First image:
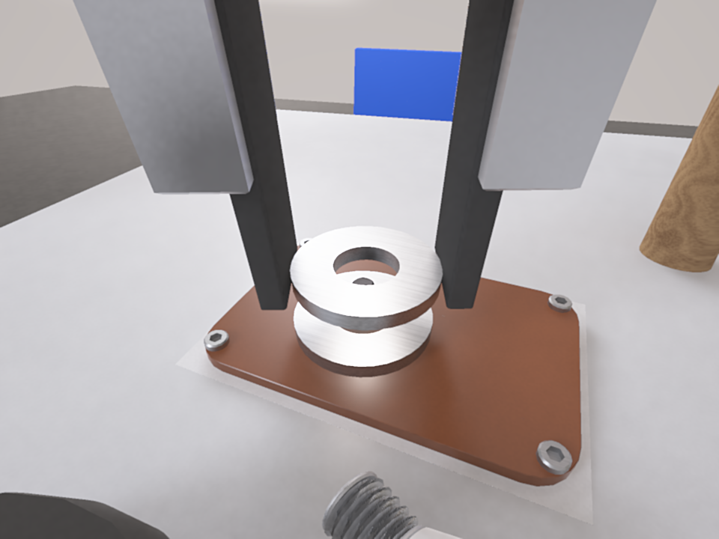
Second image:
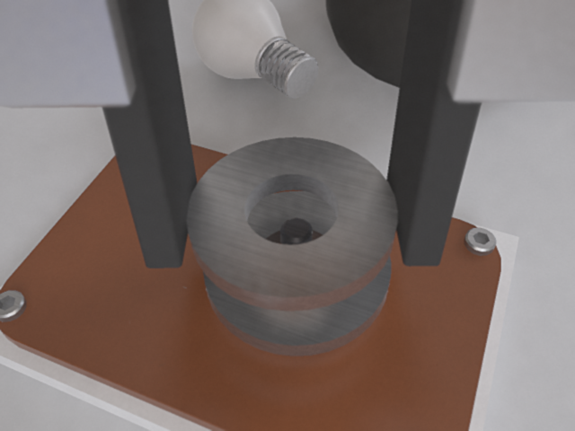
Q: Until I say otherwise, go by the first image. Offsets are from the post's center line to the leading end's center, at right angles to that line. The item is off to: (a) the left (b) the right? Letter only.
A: b
